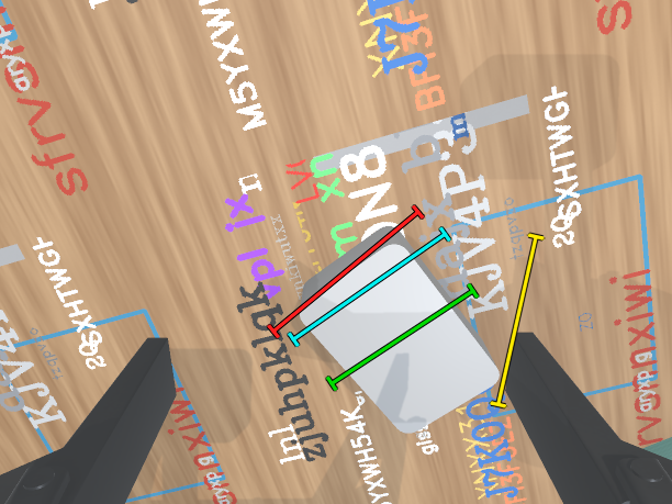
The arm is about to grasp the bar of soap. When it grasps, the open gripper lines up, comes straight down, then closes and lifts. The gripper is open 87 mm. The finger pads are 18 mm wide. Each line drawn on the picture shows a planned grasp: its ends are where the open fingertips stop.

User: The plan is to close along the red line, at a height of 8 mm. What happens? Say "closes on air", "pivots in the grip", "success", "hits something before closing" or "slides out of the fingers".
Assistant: success
